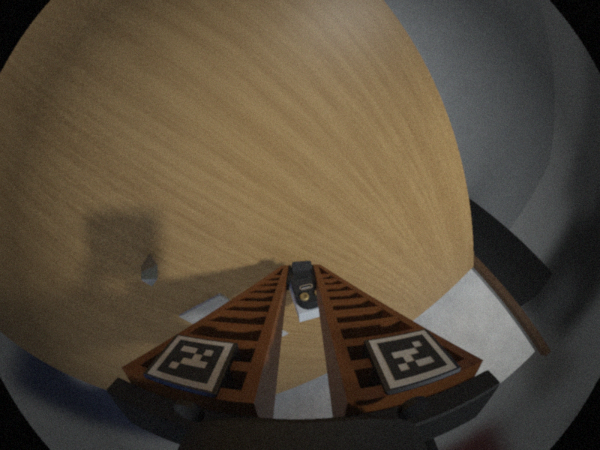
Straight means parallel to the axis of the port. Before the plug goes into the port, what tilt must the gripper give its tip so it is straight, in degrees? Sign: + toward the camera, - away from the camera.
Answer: +22°

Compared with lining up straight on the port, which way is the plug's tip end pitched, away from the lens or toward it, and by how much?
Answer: Away from the lens, 22°

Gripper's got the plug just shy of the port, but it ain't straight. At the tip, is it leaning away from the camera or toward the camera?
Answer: Away

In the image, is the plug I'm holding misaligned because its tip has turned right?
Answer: No

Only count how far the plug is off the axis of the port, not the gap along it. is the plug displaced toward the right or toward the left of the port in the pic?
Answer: toward the left

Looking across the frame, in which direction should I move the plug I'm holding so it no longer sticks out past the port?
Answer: To the right.

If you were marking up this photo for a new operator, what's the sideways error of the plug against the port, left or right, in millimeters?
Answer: Left, 4.6 mm
